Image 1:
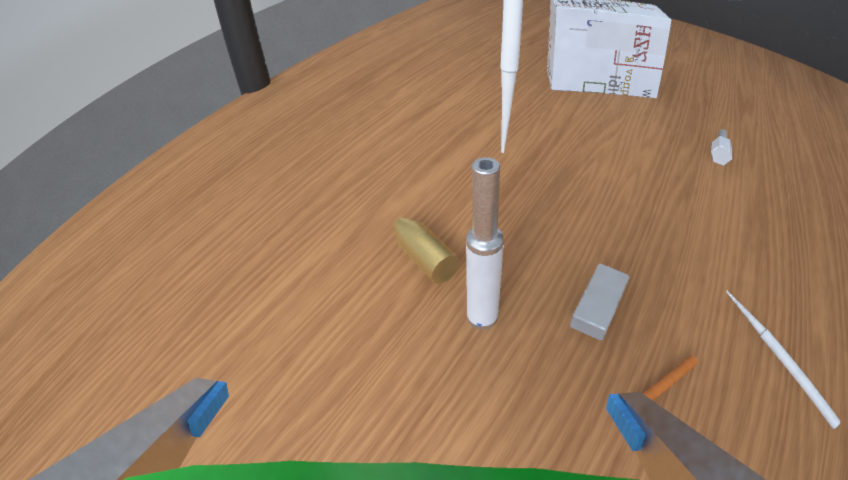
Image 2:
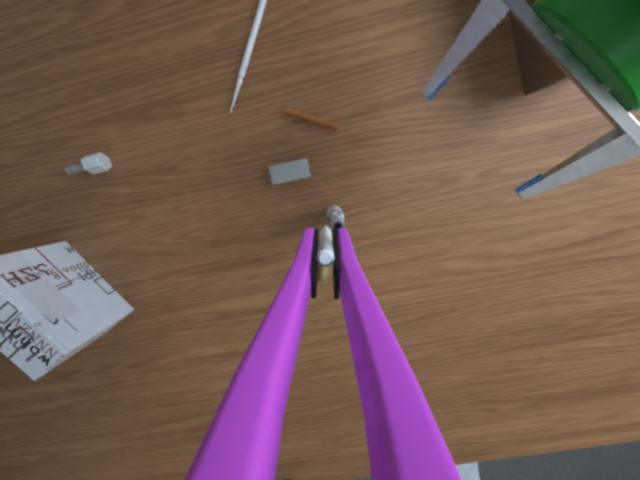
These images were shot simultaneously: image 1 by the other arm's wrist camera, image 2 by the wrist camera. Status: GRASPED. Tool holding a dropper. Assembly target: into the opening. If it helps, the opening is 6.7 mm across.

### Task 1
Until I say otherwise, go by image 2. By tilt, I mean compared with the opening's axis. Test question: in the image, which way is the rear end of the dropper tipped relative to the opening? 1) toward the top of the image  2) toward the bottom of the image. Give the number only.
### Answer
1
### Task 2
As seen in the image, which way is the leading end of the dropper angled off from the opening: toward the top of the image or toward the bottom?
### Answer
bottom
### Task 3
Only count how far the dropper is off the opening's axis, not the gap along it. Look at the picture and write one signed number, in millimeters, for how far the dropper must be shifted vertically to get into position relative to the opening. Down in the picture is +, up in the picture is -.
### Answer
+0.8 mm
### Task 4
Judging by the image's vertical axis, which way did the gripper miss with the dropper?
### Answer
Up
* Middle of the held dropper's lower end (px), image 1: (502, 151)
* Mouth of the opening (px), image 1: (486, 164)
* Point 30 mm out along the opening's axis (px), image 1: (486, 96)
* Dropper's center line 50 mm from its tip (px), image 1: (511, 35)
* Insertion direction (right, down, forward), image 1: [0.08, 0.70, 0.71]
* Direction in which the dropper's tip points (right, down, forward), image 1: [0.04, 0.67, 0.74]
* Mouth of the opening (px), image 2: (337, 226)
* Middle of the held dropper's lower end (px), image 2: (325, 225)
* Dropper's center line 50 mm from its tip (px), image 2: (325, 234)
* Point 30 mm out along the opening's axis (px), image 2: (339, 233)
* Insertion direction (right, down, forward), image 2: [0.03, -0.21, 0.98]
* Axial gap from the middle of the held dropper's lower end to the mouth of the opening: 1.7 mm
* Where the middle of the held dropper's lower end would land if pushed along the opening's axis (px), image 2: (325, 225)
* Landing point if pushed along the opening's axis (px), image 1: (502, 155)
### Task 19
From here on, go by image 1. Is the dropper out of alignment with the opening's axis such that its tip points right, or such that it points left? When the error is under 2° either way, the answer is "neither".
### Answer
Left
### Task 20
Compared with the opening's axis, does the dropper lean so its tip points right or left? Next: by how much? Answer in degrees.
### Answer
Left, 2.5°
